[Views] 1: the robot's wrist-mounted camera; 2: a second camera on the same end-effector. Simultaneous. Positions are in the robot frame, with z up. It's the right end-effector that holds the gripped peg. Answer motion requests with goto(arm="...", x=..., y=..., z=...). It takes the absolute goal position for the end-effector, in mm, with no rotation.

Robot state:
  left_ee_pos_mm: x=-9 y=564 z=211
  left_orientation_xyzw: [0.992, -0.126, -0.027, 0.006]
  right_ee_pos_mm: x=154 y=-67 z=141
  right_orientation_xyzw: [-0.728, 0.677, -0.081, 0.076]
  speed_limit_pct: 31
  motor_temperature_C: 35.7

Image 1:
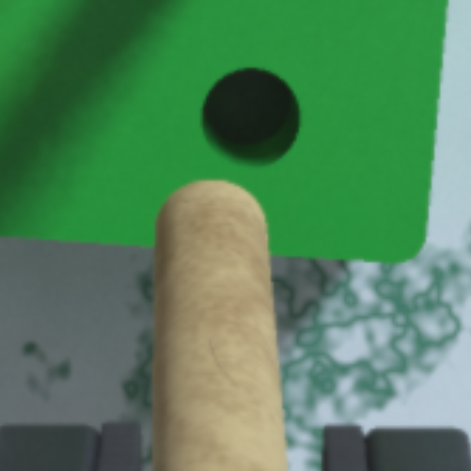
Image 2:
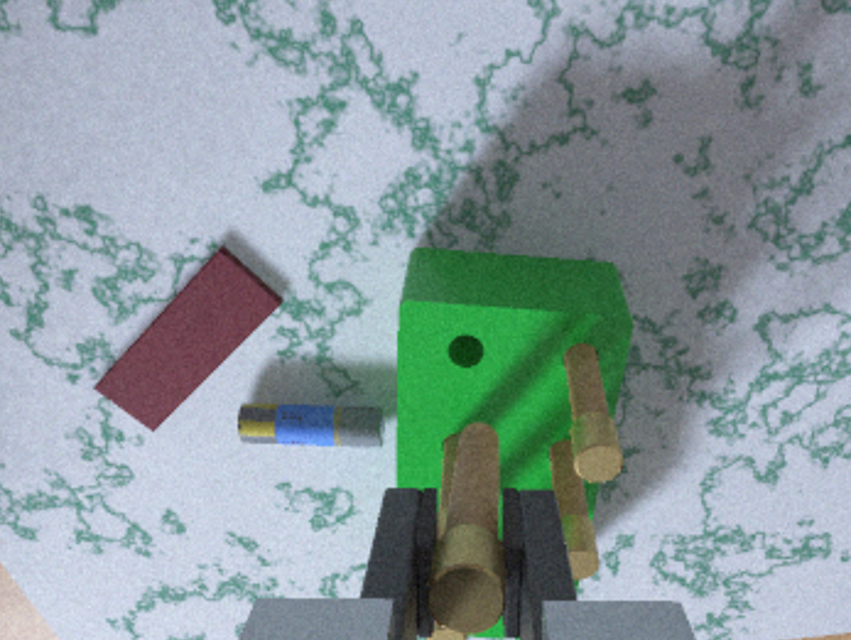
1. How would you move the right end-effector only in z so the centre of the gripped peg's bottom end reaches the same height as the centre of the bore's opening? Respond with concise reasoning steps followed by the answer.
Now at x=154 y=-67 z=141
Move by x=0 y=0 z=-53
x: 154 + 0 = 154
y: -67 + 0 = -67
z: 141 - 53 = 88
So: goto(arm="right", x=154, y=-67, z=88)
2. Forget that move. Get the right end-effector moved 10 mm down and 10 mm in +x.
goto(arm="right", x=164, y=-67, z=131)
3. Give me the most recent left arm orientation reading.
[0.992, -0.126, -0.027, 0.006]
